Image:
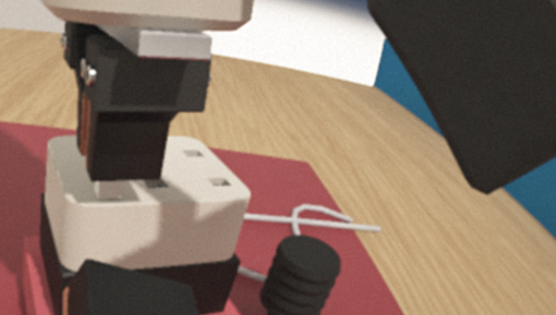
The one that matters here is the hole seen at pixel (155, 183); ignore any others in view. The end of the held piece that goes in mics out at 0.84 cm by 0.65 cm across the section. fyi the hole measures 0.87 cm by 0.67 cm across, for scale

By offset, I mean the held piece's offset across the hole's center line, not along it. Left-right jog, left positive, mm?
-17.0 mm
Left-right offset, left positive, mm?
17.0 mm
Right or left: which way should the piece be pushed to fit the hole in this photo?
It should be pushed to the right.
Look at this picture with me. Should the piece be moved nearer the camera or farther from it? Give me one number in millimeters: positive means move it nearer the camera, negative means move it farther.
-16.1 mm
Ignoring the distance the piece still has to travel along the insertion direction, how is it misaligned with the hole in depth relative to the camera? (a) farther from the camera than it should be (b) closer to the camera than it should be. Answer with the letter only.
b
